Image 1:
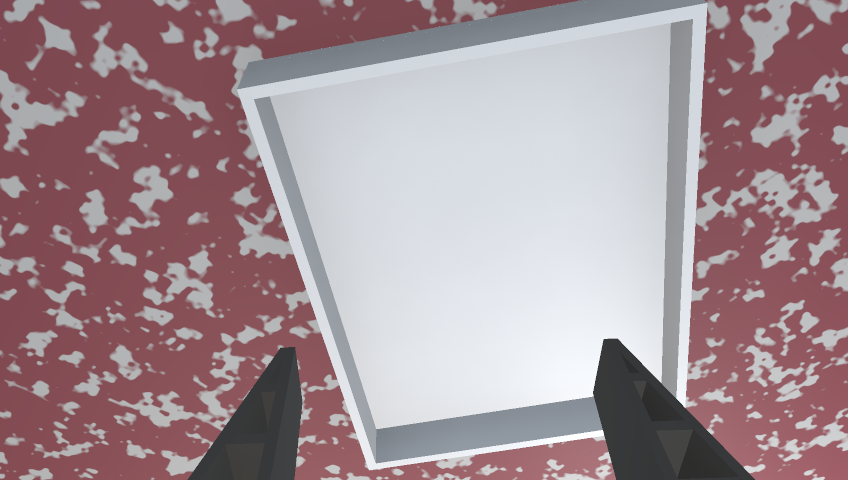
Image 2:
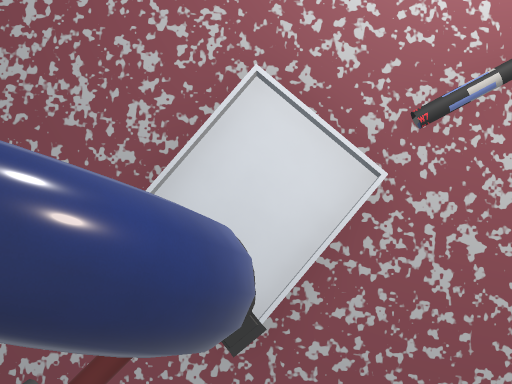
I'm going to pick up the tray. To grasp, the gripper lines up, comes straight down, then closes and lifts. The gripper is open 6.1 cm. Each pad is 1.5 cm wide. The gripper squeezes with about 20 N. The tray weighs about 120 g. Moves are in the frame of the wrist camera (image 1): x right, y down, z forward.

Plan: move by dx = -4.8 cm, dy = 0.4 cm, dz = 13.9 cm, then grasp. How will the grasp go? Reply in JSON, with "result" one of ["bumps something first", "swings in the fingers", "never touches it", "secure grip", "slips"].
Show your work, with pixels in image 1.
Open fingertips: (239, 317) and (393, 313)
Their height above the table: 1.0 cm
Way in: clear.
The fingers overlap it by 1.2 cm from their tips.
Width at the pads: 0.6 cm
Once gripped, the pads press on it head-on.
Weight: about 120 g
Center of mass: (495, 260), 6.9 cm horizontally from the middle of where it's gripped
The pads can hold that.
Answer: {"result": "secure grip"}

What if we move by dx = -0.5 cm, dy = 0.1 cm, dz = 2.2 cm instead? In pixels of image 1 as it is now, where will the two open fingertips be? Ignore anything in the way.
(295, 360) and (554, 353)

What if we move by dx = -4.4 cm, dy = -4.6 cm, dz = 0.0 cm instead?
(79, 146) and (381, 141)

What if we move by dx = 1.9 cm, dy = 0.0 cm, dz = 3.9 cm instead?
(399, 346) and (634, 340)
